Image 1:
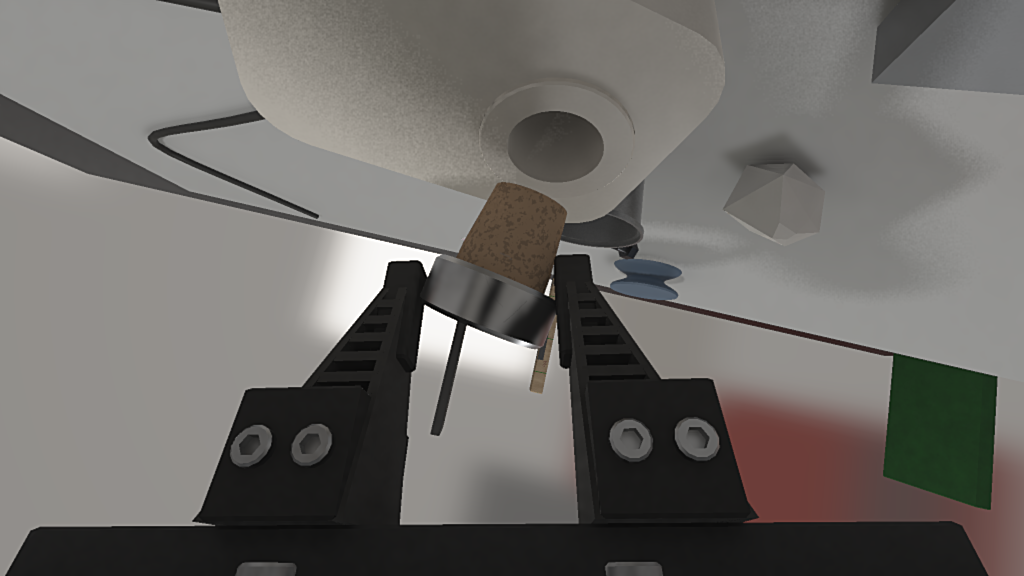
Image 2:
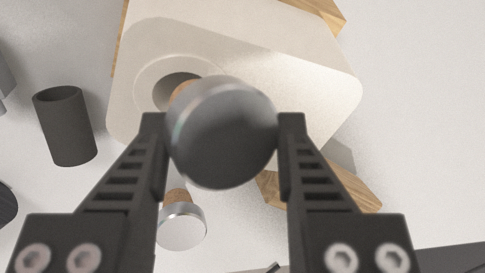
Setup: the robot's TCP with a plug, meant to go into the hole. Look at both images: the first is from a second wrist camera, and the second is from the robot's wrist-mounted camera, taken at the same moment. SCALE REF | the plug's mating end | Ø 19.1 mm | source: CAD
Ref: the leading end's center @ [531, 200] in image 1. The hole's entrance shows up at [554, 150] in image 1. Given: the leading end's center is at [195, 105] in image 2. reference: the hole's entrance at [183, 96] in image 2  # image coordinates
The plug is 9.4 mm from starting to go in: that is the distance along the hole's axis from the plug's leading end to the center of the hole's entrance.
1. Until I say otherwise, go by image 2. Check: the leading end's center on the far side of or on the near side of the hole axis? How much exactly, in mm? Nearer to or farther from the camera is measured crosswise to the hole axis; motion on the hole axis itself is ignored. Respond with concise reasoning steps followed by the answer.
Image 2: leading end at [195, 105], hole at [183, 96]
Image 1: leading end at [531, 200], hole at [554, 150]
Let g be the gap along the axis, d the offset away from image 2's camera, and s the offset to the right in image 2
s ≈ 3.5 mm
In image 2 it looks 2.3 mm out along the axis: 0.65 g + 0.76 d - 0.02 s = 2.3
In image 1 it looks 10.0 mm out along the axis: 0.72 g - 0.7 d - 0.04 s = 10.0
Solving: g = 9.3 mm, d = -4.9 mm
Answer: near side, 4.9 mm
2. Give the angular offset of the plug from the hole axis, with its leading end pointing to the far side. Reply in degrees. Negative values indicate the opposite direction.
23
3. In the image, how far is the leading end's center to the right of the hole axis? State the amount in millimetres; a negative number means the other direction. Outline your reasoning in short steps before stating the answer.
Leading end at [195, 105], hole at [183, 96]
Gap along the axis ≈ 9.4 mm
Pushed straight in, it lands at [194, 84]
Its miss has a component of 11.2 px right
Scale that way ≈ 3.2 px/mm
Offset = 11.2 / 3.2 = 3.5 mm
Answer: 3.5
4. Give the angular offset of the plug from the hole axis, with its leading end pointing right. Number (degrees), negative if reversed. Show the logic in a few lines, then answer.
Leading end at [195, 105]
20 mm back along its center line: [219, 130]
If it were straight, that would be at [197, 157]
The difference has a component of 21.4 px right
At about 4.03 px/mm, that's 21.4 / 4.03 = 5.3 mm
Its tail end leans asin(5.3 / 20) = 15° that way, so its leading end points left
Answer: -15
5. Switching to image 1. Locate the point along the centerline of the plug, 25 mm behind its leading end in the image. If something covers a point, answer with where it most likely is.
[484, 313]
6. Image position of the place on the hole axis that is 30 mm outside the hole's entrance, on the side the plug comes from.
[542, 280]
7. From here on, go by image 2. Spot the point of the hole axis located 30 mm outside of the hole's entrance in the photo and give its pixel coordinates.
[184, 171]
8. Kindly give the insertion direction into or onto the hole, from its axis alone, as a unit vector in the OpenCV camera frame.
[-0.12, -0.73, 0.67]
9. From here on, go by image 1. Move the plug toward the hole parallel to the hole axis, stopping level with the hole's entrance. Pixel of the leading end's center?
[535, 165]
